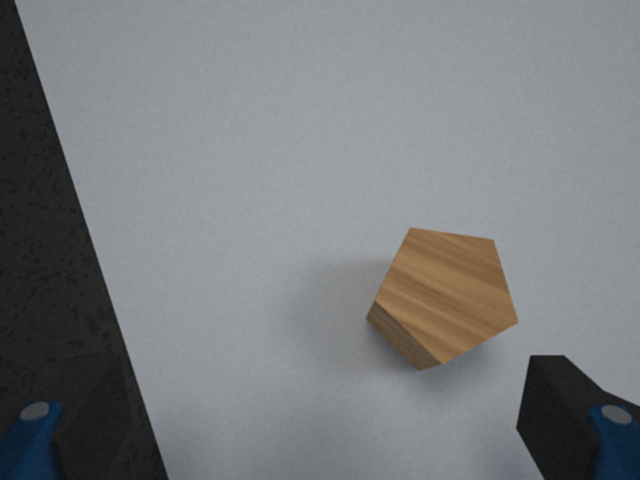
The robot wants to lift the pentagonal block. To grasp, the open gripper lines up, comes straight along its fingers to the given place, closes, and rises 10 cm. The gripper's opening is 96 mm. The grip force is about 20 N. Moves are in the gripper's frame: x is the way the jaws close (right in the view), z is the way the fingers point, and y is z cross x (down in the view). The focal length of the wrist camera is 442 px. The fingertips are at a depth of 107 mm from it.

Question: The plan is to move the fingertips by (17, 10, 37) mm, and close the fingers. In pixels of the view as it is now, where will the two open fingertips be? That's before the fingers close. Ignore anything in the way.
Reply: (229, 341) and (521, 343)

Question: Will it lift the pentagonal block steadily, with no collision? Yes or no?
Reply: Yes
